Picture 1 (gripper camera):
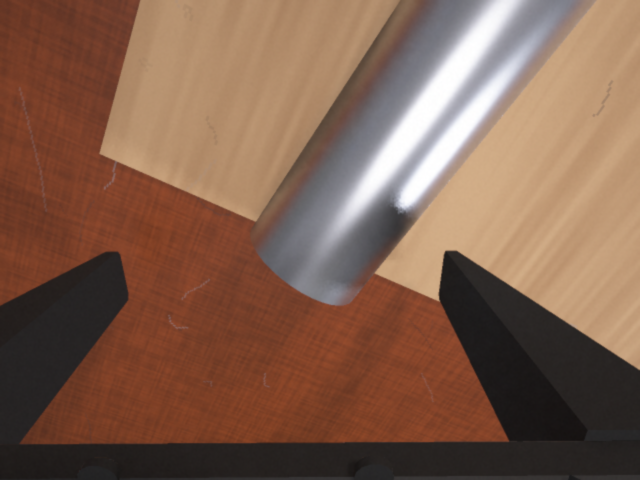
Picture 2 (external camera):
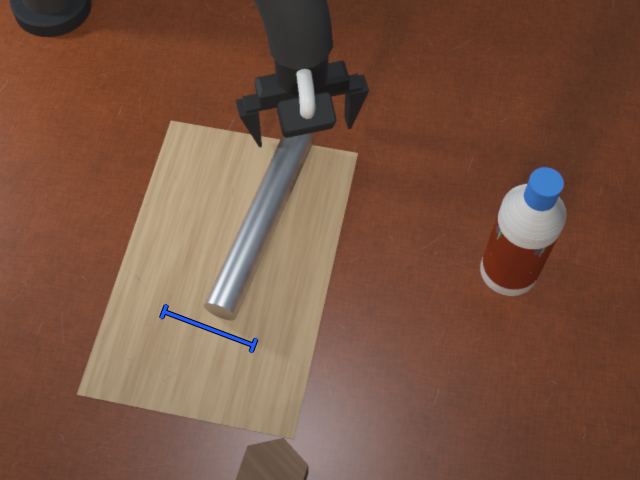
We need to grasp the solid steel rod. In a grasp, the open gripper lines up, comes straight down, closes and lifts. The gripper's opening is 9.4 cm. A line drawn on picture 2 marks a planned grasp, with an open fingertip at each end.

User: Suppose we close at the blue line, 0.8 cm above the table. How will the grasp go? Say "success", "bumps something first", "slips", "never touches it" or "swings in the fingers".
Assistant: never touches it

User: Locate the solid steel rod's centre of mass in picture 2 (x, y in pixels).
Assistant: [261, 219]
